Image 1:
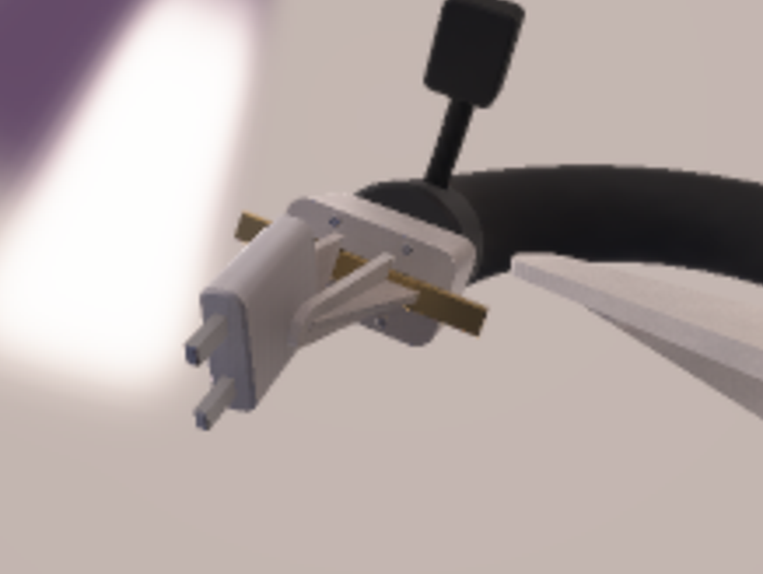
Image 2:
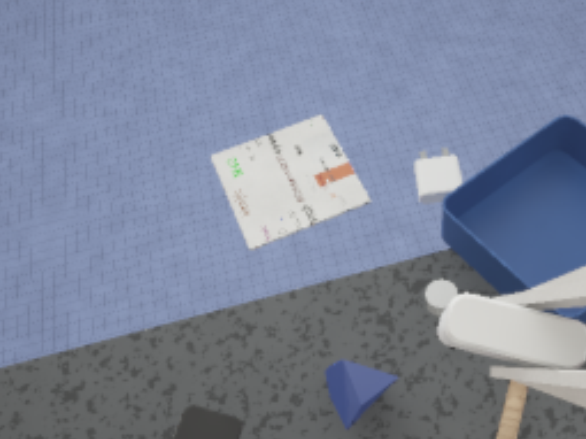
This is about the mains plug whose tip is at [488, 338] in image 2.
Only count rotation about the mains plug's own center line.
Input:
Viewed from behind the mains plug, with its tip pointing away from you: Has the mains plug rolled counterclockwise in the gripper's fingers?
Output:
no

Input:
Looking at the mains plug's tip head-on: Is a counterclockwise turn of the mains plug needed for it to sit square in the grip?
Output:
no
